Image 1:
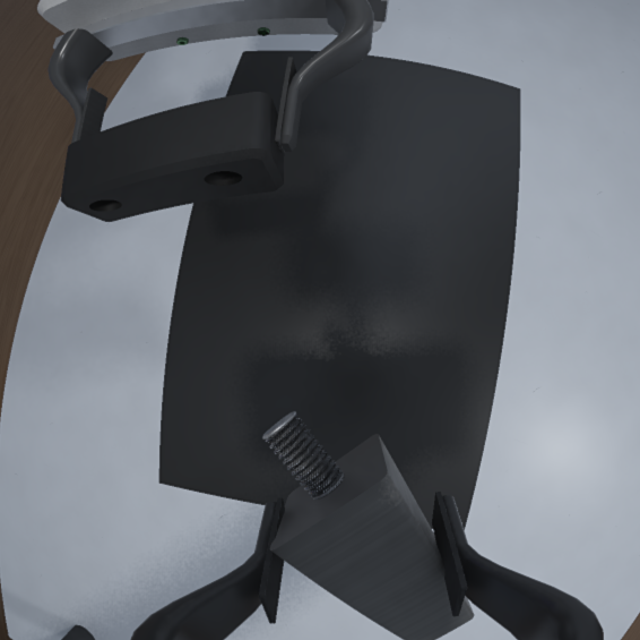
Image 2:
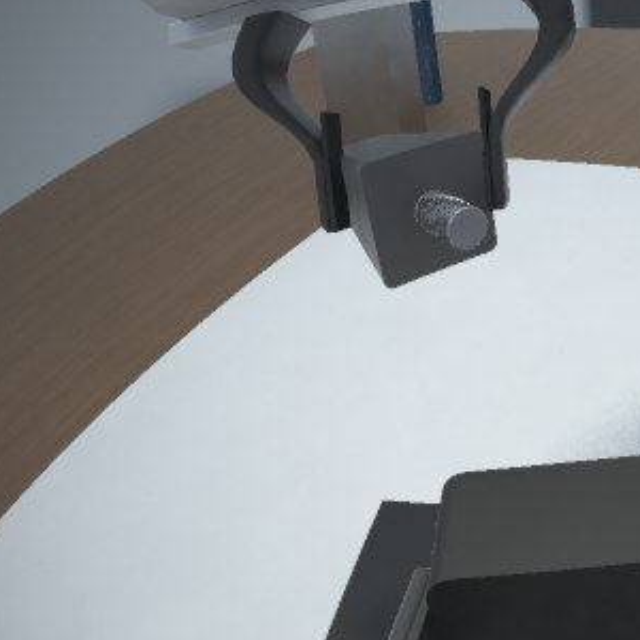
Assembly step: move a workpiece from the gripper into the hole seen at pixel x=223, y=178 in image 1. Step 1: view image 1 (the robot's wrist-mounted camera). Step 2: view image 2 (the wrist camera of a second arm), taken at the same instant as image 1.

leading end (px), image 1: (278, 423)
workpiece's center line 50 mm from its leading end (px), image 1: (401, 570)
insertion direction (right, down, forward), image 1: [-0.04, -0.98, -0.20]
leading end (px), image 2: (468, 228)
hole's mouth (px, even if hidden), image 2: (558, 518)
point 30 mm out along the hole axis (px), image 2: (558, 399)
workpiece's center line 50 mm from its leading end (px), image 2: (387, 185)
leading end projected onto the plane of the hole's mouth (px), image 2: (409, 425)
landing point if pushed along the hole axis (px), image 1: (269, 139)
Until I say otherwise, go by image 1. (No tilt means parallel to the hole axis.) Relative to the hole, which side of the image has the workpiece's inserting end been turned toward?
Left
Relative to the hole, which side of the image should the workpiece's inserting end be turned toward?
Right
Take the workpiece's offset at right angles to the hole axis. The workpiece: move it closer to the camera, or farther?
Farther
